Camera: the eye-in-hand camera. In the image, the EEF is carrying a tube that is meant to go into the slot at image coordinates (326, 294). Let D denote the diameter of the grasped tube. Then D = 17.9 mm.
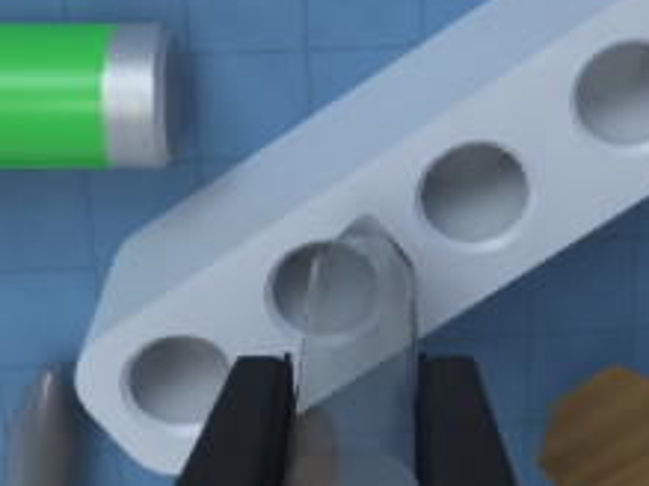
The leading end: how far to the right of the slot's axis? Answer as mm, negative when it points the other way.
+8.1
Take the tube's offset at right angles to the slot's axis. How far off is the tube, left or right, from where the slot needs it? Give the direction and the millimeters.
8.1 mm right
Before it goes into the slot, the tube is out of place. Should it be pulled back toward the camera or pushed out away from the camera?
Pushed out
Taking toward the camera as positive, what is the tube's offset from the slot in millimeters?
19.4 mm
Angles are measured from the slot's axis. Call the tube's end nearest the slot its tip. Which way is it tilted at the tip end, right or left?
right
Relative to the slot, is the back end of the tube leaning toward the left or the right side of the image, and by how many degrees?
Toward the left side, 4.6 degrees
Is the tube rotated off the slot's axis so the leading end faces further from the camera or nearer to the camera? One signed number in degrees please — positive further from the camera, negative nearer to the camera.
-6.1
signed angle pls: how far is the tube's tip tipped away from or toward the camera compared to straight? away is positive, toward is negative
-6.1°
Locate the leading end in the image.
(366, 224)
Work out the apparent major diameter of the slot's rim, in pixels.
108 px
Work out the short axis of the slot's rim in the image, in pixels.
93 px
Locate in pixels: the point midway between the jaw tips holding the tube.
(356, 399)
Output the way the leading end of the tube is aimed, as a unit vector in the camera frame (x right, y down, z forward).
[0.00, -0.40, 0.92]
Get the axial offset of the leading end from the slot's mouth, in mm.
8.7 mm
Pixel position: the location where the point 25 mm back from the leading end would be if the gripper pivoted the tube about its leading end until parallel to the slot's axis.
(372, 301)
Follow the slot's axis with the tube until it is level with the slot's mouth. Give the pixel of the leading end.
(364, 201)
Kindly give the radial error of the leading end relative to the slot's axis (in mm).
21.0 mm
